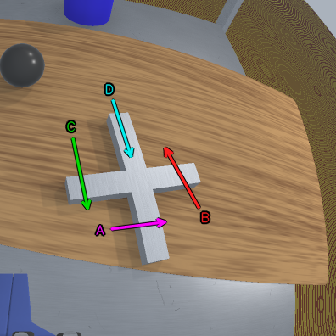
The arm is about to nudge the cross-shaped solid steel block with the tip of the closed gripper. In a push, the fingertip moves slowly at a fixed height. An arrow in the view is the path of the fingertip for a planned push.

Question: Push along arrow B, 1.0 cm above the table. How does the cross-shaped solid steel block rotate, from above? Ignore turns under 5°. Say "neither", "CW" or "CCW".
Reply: CCW
